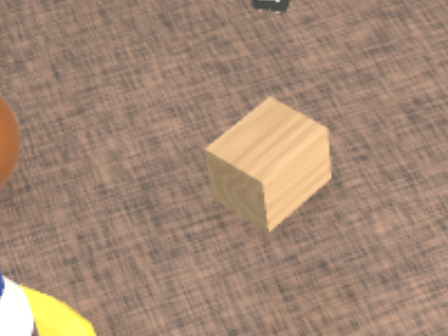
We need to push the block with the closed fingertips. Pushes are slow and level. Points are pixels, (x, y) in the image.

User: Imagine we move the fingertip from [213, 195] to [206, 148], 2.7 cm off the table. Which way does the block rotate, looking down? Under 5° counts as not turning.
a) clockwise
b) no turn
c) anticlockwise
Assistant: a
